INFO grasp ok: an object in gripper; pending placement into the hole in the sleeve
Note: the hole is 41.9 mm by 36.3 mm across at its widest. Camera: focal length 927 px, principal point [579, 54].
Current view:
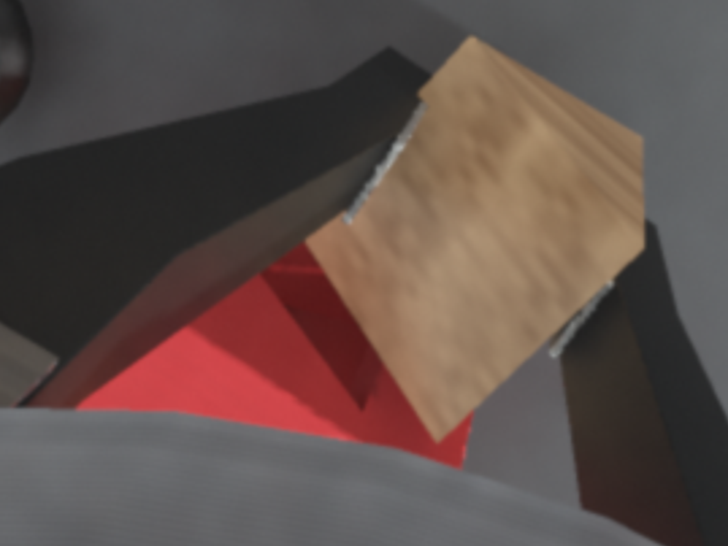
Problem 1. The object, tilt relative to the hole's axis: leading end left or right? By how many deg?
5 deg left

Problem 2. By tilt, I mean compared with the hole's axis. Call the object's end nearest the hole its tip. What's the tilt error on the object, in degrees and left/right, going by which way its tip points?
5° left

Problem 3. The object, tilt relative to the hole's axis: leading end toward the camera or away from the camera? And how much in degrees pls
3 deg away

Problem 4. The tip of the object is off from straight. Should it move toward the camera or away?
toward

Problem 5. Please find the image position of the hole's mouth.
[334, 296]

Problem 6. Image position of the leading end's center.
[408, 317]

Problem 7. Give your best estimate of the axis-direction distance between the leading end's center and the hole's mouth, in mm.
5

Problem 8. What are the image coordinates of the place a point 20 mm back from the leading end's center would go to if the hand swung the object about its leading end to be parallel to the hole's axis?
[479, 231]

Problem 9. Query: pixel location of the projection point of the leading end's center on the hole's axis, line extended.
[352, 274]

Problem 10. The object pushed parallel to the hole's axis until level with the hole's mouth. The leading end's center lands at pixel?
[390, 339]
